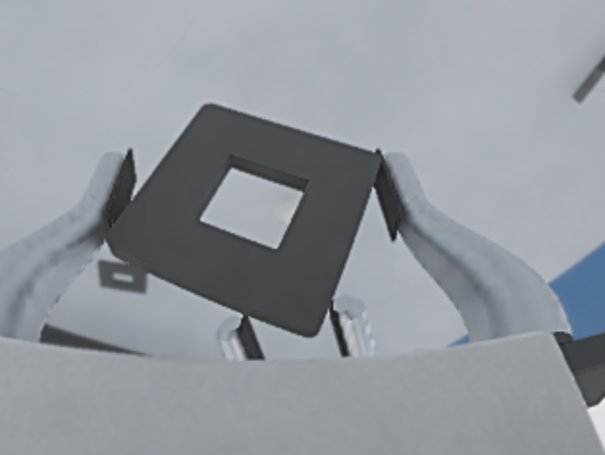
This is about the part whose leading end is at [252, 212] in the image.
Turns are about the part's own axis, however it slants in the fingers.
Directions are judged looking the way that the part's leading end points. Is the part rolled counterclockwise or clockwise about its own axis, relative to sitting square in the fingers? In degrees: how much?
Clockwise, 24 deg
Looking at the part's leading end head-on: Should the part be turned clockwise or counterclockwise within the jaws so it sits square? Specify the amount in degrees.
Clockwise, 24 deg
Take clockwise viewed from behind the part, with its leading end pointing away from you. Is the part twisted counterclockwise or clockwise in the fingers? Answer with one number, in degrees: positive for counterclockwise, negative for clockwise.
-24
